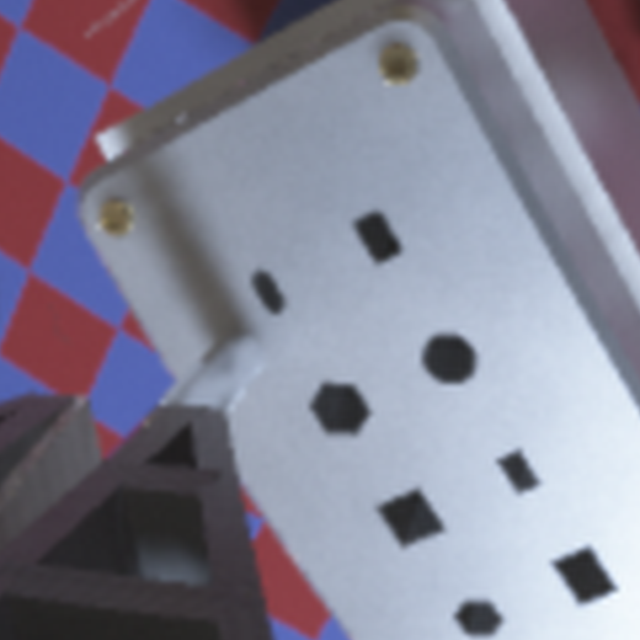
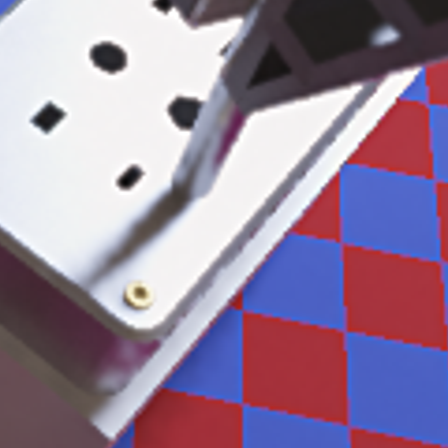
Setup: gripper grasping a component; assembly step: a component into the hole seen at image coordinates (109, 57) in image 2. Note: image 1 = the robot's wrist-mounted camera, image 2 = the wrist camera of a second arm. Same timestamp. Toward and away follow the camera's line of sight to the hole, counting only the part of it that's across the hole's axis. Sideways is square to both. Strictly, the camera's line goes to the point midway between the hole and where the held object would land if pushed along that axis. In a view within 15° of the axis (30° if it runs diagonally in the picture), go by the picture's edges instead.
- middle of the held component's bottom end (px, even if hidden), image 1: (240, 355)
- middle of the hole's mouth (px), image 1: (449, 358)
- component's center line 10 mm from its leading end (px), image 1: (211, 387)
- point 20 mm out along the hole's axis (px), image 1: (413, 447)
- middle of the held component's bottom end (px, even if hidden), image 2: (190, 184)
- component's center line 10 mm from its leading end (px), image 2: (209, 145)
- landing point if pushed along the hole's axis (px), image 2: (189, 186)
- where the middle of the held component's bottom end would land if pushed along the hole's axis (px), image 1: (241, 354)
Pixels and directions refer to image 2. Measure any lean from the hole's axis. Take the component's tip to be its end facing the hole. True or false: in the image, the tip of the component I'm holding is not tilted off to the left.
True
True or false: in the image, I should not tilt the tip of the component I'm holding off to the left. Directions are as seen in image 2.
False
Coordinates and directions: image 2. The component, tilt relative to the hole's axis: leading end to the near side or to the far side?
far side
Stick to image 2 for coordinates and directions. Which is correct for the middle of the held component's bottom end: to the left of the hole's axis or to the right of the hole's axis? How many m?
0.0179 m right
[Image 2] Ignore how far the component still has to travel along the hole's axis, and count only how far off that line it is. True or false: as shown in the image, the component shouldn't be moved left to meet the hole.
False
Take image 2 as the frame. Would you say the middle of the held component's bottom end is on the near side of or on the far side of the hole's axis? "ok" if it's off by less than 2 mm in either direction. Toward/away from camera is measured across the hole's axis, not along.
near side
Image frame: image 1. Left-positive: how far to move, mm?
-22.8 mm
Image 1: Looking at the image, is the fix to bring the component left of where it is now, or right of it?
The fix is to bring it right.
